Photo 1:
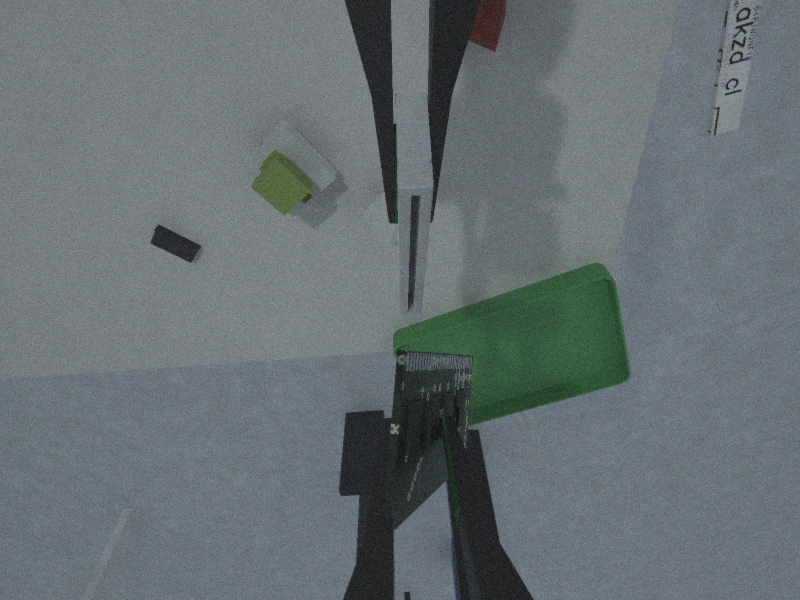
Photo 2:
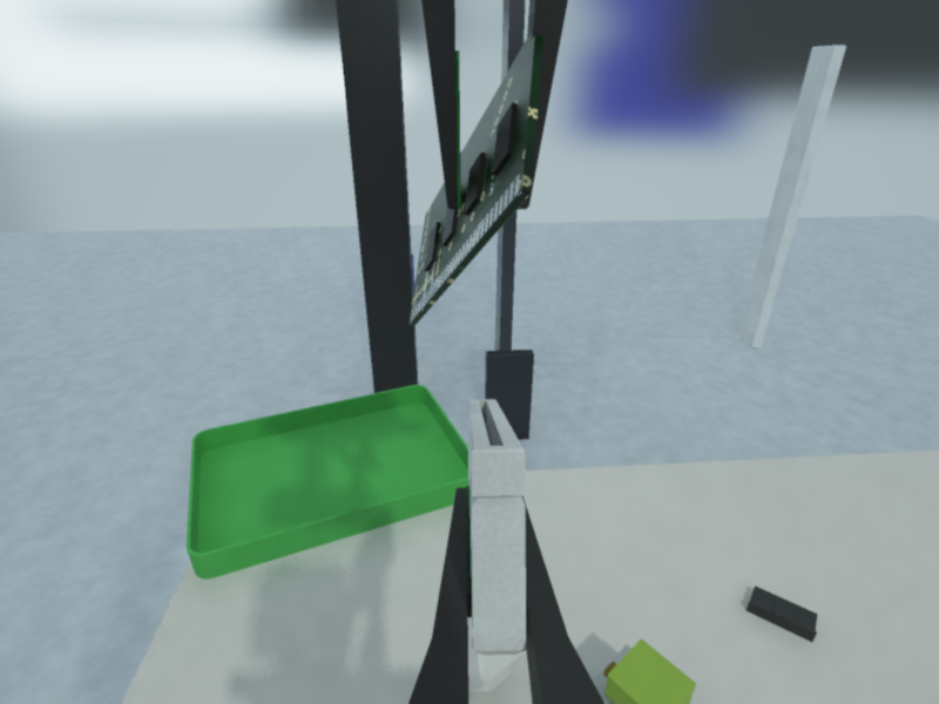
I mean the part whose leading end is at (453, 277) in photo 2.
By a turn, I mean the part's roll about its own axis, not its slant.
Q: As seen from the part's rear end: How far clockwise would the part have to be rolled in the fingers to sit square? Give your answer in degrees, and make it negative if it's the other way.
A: 21
